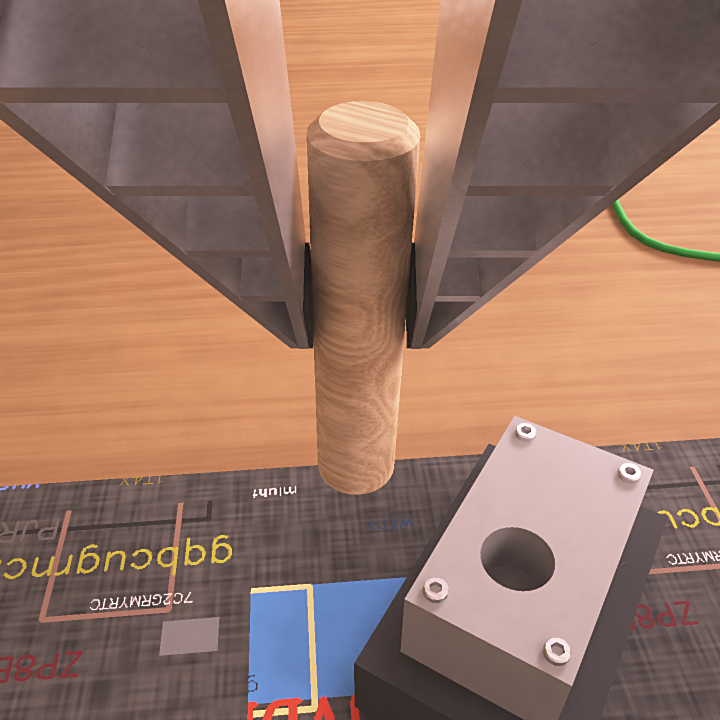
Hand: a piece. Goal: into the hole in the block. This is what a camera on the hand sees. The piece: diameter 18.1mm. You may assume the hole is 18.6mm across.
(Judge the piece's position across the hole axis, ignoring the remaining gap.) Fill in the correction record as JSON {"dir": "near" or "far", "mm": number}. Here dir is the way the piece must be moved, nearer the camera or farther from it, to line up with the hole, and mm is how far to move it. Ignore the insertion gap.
{"dir": "near", "mm": 2.1}
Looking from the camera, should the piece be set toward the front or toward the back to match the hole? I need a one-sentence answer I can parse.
It should be set toward the front.
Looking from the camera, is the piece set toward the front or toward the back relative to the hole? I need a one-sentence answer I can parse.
It is set toward the back.
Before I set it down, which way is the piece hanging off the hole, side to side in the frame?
Left
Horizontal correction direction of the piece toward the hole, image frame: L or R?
R
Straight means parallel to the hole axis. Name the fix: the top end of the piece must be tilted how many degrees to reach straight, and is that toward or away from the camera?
2 degrees away from the camera
